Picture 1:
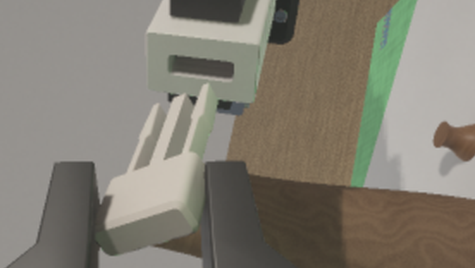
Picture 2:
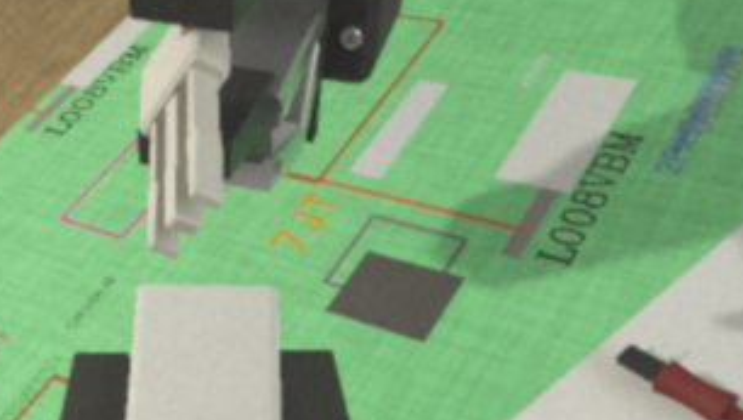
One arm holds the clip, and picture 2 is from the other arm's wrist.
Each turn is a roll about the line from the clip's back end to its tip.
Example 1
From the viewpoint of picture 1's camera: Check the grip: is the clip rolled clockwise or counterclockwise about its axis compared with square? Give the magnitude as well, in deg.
counterclockwise, 30 degrees
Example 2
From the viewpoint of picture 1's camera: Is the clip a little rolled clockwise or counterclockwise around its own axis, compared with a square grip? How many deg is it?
counterclockwise, 30 degrees
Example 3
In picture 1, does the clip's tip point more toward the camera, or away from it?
away
